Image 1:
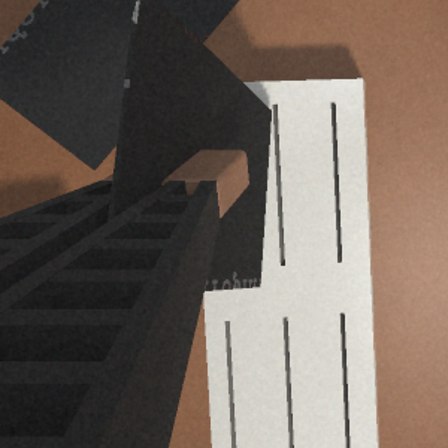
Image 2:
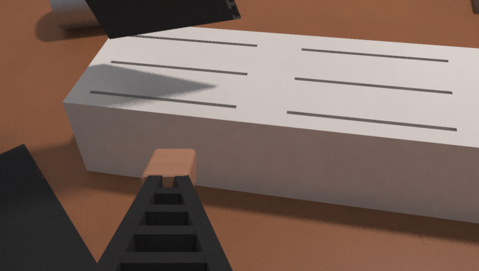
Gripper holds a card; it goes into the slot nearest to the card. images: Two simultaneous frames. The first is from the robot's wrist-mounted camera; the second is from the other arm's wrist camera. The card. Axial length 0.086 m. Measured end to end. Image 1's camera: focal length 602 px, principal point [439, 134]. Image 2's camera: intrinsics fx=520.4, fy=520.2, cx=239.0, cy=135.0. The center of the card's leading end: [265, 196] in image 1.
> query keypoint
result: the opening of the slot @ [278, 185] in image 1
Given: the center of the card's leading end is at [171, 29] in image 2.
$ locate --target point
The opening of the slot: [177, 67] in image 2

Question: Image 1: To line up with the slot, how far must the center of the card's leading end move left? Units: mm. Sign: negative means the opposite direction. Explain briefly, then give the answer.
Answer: Tip at [265, 196], slot at [278, 185]
Gap along the axis ≈ 17.8 mm
Pushed straight in, it lands at [275, 188]
Its miss has a component of 4.0 px left
Scale that way ≈ 3.05 px/mm
Offset = 4.0 / 3.05 = 1.3 mm
=> -1.3
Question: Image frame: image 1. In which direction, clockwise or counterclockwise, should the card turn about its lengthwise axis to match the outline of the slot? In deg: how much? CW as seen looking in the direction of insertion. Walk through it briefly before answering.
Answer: Across its tip, its midline runs from [259, 282] to [270, 115]
Matched to the slot, that would run from [263, 282] to [266, 115]
So it's rolled about 3° clockwise
=> counterclockwise, 3 degrees
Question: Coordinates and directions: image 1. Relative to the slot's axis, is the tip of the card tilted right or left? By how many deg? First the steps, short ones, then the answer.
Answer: Tip at [265, 196]
50 mm back along its center line: [202, 168]
If it were straight, that would be at [224, 230]
The difference has a component of 22.9 px left
At about 4.61 px/mm, that's 22.9 / 4.61 = 5.0 mm
Its tail end leans asin(5.0 / 50) = 6° that way, so its tip points right
=> right, 6 degrees
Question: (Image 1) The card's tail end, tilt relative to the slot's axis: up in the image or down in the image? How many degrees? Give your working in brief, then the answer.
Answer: Tip at [265, 196]
50 mm back along its center line: [202, 168]
If it were straight, that would be at [224, 230]
The difference has a component of 60.8 px up in the image
At about 4.43 px/mm, that's 60.8 / 4.43 = 13.7 mm
Its tail end leans asin(13.7 / 50) = 16° that way, so its tip points down in the image
=> up, 16 degrees
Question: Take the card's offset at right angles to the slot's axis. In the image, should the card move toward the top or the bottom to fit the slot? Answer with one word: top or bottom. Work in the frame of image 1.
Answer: top
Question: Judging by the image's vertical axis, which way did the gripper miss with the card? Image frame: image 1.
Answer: Down
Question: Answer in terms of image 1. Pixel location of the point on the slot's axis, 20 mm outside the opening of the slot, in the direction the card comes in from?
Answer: [268, 194]
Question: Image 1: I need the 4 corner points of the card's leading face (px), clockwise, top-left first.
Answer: [269, 115], [272, 115], [261, 282], [258, 282]
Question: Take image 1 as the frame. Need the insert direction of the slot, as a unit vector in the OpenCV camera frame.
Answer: [-0.10, -0.05, 0.99]
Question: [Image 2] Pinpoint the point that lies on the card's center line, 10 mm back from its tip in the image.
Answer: [159, 5]
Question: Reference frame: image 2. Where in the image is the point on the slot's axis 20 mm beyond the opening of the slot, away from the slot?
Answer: [170, 21]
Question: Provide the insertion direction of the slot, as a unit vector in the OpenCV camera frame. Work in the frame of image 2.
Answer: [0.05, 0.73, 0.68]
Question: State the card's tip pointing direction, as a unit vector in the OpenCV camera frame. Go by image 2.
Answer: [0.34, 0.67, 0.66]
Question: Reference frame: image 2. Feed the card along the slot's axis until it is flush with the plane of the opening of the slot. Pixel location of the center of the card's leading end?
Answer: [178, 70]
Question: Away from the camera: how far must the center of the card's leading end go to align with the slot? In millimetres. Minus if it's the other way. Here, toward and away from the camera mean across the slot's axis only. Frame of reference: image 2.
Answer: 1.5
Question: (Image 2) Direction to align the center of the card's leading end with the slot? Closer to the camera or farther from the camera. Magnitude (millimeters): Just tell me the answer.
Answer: farther, 1.5 mm
